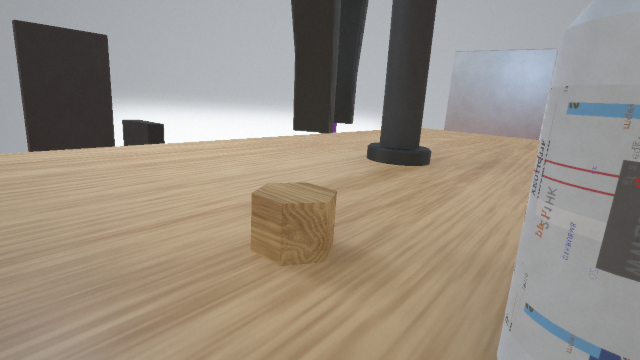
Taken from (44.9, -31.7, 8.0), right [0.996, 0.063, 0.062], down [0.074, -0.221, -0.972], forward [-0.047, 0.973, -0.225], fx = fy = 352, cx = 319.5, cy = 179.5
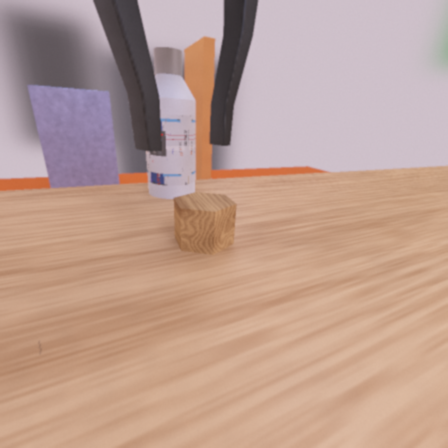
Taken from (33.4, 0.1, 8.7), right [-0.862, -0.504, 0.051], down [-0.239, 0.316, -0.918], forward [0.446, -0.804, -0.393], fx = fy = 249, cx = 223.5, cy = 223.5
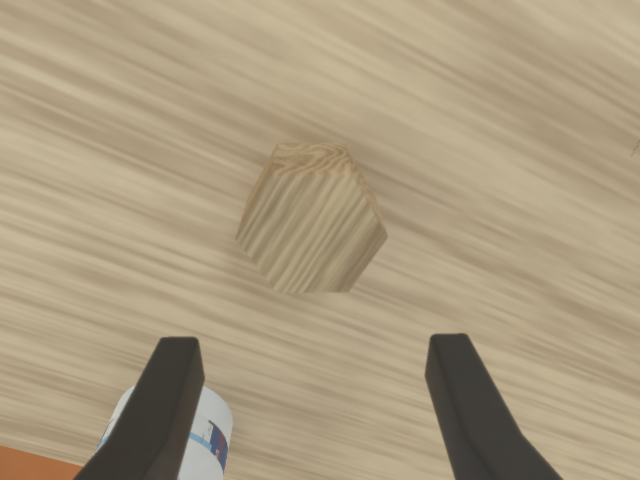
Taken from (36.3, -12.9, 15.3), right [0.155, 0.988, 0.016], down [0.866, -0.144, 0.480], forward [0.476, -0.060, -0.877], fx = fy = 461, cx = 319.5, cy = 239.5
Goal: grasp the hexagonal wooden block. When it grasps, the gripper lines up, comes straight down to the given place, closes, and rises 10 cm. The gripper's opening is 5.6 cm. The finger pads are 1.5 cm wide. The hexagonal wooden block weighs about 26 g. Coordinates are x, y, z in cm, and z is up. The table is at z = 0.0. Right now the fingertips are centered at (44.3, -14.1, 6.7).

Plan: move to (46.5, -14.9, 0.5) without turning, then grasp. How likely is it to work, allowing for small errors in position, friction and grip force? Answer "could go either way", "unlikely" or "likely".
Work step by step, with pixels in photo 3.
Open fingertips: (231, 291) and (374, 289)
Their height above the table: 0.5 cm
Way in: clear.
Between the pads: nothing. They close 1.0 cm to the side of it.
Answer: unlikely
